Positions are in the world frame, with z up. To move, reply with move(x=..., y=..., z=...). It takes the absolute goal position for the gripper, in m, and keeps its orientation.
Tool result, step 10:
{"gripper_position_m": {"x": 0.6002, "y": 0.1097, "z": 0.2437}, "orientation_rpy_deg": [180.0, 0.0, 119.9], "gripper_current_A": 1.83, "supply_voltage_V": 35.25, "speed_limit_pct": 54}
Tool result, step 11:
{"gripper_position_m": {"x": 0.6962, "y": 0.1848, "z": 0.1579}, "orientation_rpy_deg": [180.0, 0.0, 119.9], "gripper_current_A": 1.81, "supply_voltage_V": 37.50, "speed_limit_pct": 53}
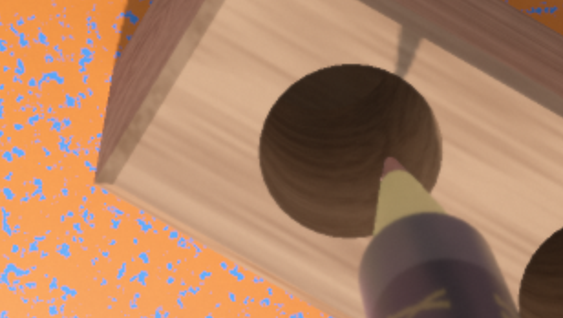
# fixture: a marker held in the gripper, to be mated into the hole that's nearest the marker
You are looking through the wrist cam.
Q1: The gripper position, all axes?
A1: {"x": 0.6962, "y": 0.1848, "z": 0.1579}

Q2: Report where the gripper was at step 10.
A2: {"x": 0.6002, "y": 0.1097, "z": 0.2437}

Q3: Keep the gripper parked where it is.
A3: move(x=0.6962, y=0.1848, z=0.1579)
